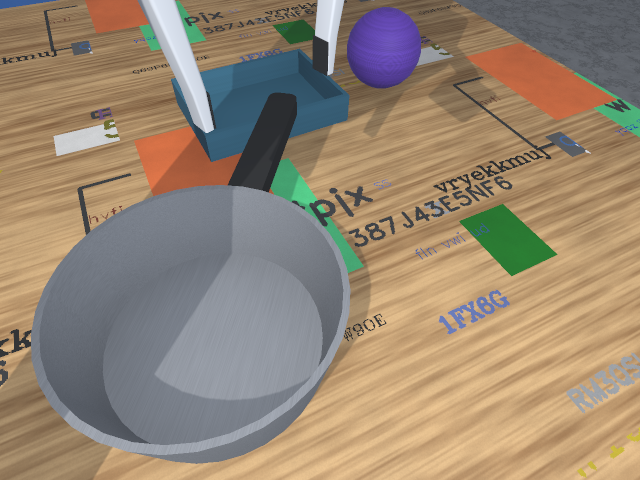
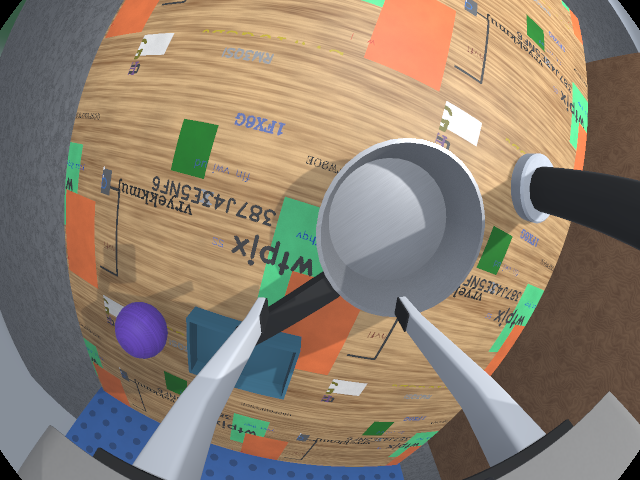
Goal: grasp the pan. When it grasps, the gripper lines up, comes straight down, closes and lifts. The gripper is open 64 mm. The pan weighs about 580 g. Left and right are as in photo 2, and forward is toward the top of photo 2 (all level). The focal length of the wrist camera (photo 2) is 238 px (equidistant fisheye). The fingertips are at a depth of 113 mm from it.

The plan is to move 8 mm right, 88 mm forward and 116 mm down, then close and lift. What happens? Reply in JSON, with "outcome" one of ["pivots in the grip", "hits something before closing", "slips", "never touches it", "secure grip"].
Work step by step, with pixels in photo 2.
Open fingertips: (296, 145) and (367, 148)
Their height above the table: 8 mm
Way in: a finger hits the pan at (381, 147).
Answer: {"outcome": "hits something before closing"}

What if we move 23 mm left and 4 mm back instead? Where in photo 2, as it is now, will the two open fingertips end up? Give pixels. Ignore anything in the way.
(226, 310) and (350, 314)

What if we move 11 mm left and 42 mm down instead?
(263, 272) and (360, 273)
